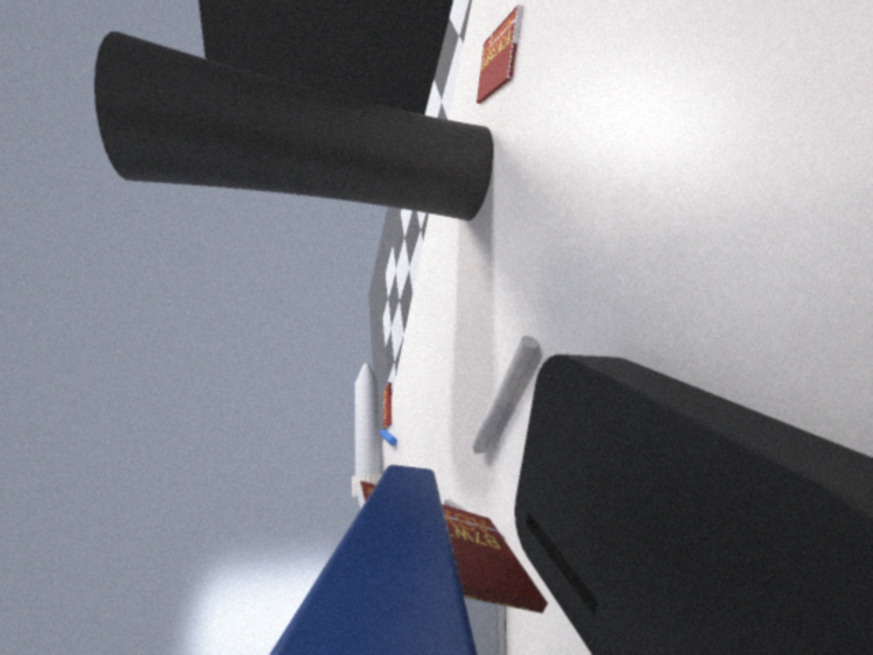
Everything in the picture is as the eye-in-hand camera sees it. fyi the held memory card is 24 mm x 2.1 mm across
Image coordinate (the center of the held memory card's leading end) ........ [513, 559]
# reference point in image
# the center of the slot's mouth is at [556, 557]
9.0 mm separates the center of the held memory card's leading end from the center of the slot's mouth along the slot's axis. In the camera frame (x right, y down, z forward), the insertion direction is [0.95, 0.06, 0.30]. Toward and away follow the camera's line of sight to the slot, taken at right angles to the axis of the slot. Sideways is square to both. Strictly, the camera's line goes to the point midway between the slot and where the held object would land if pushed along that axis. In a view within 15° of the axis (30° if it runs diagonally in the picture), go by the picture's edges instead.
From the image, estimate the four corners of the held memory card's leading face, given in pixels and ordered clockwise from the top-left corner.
[490, 518], [549, 603], [544, 614], [486, 526]
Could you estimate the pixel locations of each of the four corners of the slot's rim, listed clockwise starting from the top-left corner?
[528, 511], [598, 601], [594, 617], [525, 524]
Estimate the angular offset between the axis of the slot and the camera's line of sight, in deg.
59.0°
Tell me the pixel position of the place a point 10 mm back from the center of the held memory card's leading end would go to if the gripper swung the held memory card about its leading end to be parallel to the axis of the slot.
[466, 564]
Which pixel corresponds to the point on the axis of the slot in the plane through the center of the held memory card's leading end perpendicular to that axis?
[516, 561]
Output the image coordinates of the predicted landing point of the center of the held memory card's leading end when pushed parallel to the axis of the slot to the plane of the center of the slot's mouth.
[553, 555]
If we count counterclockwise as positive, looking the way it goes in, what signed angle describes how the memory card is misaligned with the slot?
1.9°
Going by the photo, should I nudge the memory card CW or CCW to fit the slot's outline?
Nudge it 1.9° CW.
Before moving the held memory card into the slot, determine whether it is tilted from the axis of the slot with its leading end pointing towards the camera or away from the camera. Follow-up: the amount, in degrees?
Away, 13.9°
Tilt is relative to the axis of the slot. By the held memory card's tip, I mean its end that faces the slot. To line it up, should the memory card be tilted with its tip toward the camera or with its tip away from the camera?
Tilt it 13.9° with its tip toward the camera.
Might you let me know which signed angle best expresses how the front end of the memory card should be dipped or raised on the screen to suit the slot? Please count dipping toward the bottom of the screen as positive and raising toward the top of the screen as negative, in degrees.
-14.5°
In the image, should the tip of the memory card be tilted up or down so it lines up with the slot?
up
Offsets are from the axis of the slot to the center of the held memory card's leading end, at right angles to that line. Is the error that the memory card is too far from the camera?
Yes
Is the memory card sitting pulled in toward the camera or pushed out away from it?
Pushed out away from the camera, 1.2 mm.
